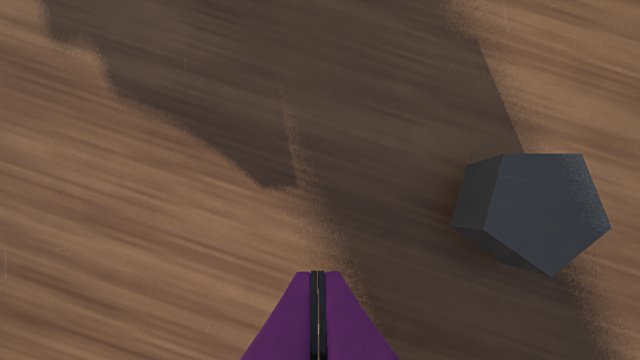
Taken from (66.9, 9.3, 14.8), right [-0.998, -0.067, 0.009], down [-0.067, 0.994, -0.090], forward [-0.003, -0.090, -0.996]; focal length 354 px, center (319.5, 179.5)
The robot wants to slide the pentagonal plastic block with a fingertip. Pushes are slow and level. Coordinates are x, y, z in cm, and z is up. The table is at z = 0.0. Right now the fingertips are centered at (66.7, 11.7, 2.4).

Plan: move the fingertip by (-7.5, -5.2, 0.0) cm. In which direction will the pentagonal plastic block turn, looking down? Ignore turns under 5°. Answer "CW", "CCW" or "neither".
CW

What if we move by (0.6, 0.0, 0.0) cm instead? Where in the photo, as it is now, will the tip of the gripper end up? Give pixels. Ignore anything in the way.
(301, 280)

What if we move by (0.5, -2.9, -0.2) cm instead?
(308, 195)

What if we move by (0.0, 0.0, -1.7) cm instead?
(317, 273)
